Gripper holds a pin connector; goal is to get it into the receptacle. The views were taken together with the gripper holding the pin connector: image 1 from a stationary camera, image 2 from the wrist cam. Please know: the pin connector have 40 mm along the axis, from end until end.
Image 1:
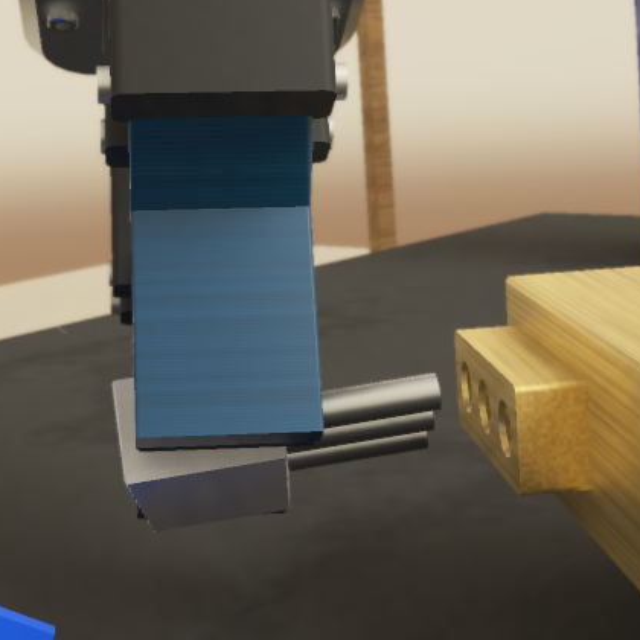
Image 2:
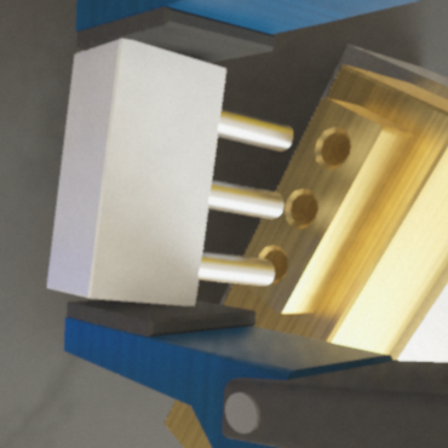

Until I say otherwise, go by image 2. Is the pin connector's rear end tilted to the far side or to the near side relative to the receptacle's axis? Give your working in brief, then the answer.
If it were straight, the pin connector would be seen about 40° from end-on
It's seen about 45° from end-on
Its rear end leans 45 - 40 = 5° to the far side, so its leading end points to the near side
=> Far side

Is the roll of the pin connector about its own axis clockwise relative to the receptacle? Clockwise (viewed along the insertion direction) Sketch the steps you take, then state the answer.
Across its leading end, its midline runs from (262, 284) to (284, 125)
Matched to the receptacle, that would run from (238, 272) to (312, 131)
So it's rolled about 27° counterclockwise
=> No

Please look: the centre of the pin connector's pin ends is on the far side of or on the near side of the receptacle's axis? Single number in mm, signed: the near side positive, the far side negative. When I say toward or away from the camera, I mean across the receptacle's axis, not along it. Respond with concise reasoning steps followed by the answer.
Image 2: leading end at (273, 205), receptacle at (301, 209)
Image 1: leading end at (430, 412), receptacle at (484, 406)
Let g be the gap along the axis, d the offset away from image 2's camera, and s the offset downward in image 2
s ≈ -0.1 mm
In image 2 it looks 4.7 mm out along the axis: 0.62 g + 0.79 d = 4.7
In image 1 it looks 7.2 mm out along the axis: 0.98 g - 0.03 d - 0.19 s = 7.2
Solving: g = 7.3 mm, d = 0.2 mm
=> -0.2

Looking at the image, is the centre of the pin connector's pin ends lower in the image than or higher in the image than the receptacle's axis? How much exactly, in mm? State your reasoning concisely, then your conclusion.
Leading end at (273, 205), receptacle at (301, 209)
Gap along the axis ≈ 7.4 mm
Pushed straight in, it lands at (300, 208)
Its miss has a component of 0.6 px toward the top of the picture
Scale that way ≈ 5.52 px/mm
Offset = 0.6 / 5.52 = 0.1 mm
=> Higher, 0.1 mm
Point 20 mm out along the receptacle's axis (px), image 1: (337, 418)
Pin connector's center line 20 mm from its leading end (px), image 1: (283, 437)
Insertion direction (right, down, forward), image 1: [1.00, -0.07, 0.06]
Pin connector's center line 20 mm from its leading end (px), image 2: (186, 189)
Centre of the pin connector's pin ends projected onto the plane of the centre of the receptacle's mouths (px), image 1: (484, 408)

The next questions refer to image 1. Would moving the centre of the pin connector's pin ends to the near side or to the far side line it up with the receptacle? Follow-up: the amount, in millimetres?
Near side, 0.1 mm

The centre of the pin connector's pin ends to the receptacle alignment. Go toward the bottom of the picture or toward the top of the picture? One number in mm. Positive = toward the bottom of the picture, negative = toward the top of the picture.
-0.2
